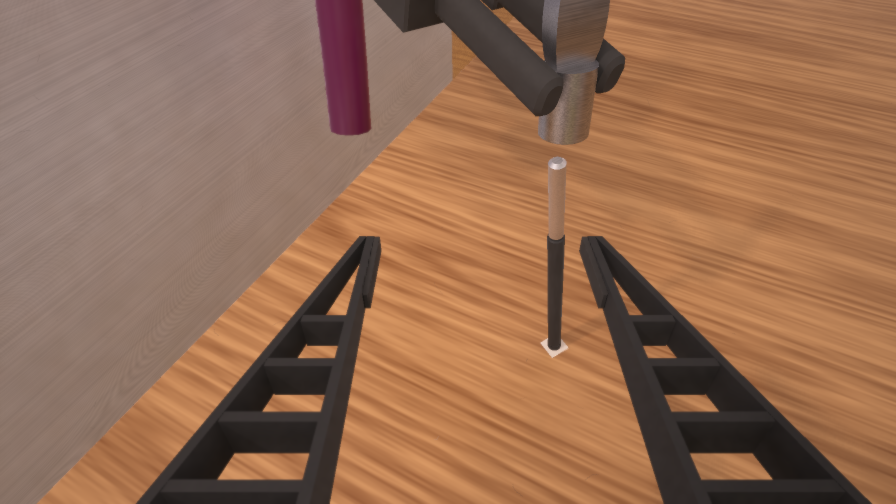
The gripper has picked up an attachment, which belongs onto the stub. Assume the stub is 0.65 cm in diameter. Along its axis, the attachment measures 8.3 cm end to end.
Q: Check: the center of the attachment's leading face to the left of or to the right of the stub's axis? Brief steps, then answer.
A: Leading end at [563, 133], stub at [557, 160]
Gap along the axis ≈ 13.8 mm
Pushed straight on, it lands at [562, 163]
Its miss has a component of 4.9 px to the right
Scale that way ≈ 2.88 px/mm
Offset = 4.9 / 2.88 = 1.7 mm
Answer: Right
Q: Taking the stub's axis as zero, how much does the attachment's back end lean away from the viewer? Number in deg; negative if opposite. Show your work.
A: If it were straight, the attachment would be seen about 49° from end-on
It's seen about 64° from end-on
Its back end leans 64 - 49 = 15° away from the viewer, so its leading end points toward the viewer
Answer: +15
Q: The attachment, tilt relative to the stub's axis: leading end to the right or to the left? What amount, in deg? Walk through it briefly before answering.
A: Leading end at [563, 133]
30 mm back along its center line: [573, 37]
If it were straight, that would be at [565, 49]
The difference has a component of 7.9 px to the right
At about 3.6 px/mm, that's 7.9 / 3.6 = 2.2 mm
Its back end leans asin(2.2 / 30) = 4° that way, so its leading end points to the left
Answer: 4° left
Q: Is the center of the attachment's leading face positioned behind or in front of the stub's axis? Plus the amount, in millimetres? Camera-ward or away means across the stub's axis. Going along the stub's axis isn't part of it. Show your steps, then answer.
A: Leading end at [563, 133], stub at [557, 160]
Gap along the axis ≈ 13.8 mm
Pushed straight on, it lands at [562, 163]
Its miss has a component of 3.6 px toward the viewer
Scale that way ≈ 1.99 px/mm
Offset = 3.6 / 1.99 = 1.8 mm
Answer: 1.8 mm in front
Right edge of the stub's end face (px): [562, 160]
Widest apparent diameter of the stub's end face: 11 px
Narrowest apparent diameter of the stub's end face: 7 px
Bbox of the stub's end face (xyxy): [551, 156, 562, 164]
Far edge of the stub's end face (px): [557, 156]
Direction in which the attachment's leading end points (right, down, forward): [0.05, 0.75, 0.66]
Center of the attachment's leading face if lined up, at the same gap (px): [557, 129]
